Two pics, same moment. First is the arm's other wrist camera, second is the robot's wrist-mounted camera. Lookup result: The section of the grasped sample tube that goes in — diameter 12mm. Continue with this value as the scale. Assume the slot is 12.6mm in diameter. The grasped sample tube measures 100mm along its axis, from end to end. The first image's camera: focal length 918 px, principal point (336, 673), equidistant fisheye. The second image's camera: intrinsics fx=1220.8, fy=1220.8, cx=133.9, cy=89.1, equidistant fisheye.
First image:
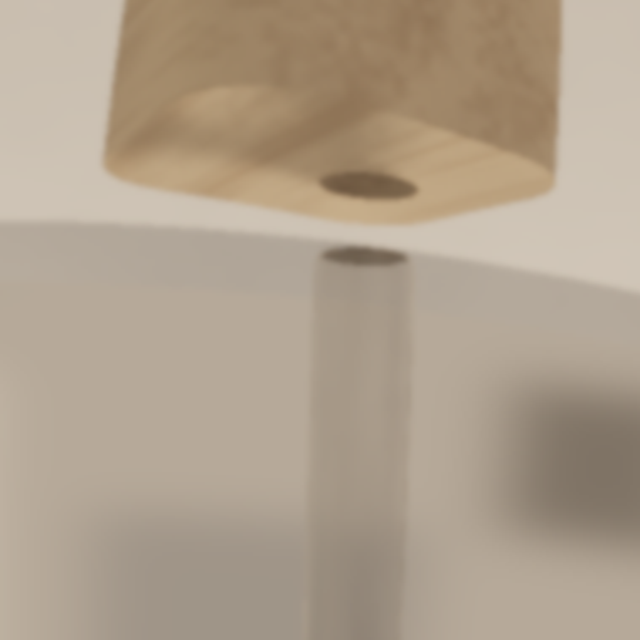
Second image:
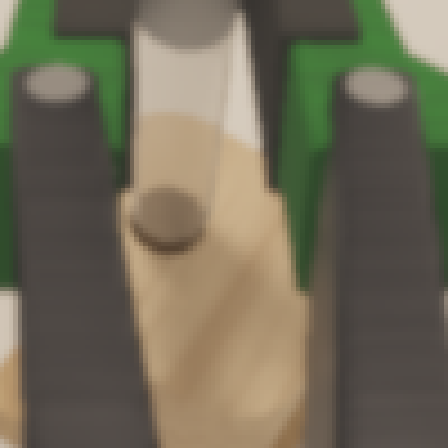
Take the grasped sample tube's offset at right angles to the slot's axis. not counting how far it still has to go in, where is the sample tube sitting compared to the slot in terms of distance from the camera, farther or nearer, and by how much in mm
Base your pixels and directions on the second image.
nearer, 3.2 mm
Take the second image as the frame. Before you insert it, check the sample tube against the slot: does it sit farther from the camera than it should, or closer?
Closer
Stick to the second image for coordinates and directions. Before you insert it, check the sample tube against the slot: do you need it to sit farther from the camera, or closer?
Farther
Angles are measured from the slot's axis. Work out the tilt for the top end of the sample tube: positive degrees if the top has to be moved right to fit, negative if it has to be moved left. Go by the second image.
+2°
